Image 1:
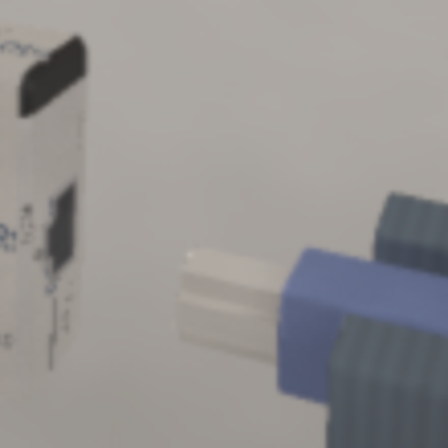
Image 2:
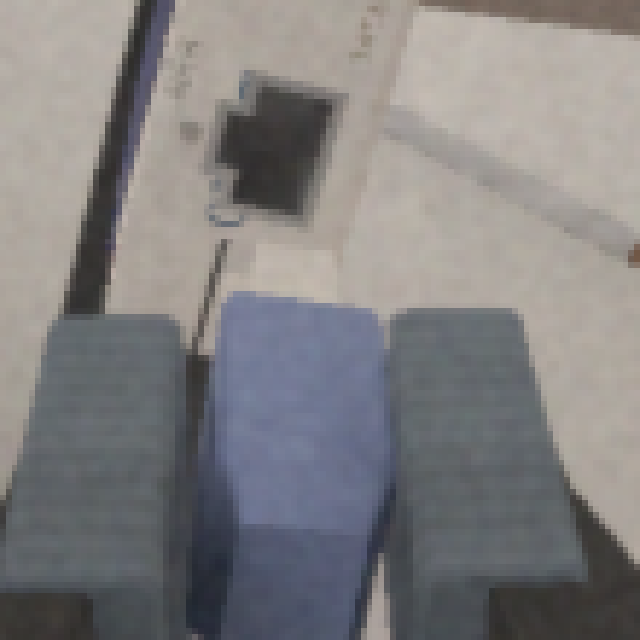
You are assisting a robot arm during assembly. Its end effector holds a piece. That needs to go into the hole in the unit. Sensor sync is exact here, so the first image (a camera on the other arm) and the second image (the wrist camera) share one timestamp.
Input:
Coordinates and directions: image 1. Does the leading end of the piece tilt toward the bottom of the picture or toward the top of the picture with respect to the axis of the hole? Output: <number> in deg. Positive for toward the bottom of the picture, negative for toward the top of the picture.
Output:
0

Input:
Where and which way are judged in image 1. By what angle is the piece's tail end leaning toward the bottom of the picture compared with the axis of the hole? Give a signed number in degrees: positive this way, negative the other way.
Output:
0

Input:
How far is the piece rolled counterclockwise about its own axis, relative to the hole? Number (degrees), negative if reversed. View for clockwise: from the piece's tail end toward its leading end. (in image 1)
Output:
5

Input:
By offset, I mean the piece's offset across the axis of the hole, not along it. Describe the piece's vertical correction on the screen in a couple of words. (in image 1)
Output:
Move it up

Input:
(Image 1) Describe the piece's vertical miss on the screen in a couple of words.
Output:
Too far down

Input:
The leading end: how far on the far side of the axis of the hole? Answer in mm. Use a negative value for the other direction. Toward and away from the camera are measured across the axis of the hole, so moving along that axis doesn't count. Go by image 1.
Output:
5.0

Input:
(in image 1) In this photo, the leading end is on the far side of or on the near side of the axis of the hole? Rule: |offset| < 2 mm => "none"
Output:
Far side

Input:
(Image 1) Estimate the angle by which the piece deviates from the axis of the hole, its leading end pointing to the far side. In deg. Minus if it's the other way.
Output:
0
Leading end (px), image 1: [187, 292]
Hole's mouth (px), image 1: [63, 228]
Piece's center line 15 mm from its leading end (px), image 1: [290, 318]
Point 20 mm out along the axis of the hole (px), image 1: [194, 259]
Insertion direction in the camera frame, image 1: [-0.91, -0.13, 0.39]
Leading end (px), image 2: [285, 307]
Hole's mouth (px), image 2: [280, 152]
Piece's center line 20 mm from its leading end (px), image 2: [287, 423]
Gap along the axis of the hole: 18.6 mm
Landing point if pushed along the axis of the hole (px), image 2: [283, 219]
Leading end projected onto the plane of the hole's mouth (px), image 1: [68, 263]
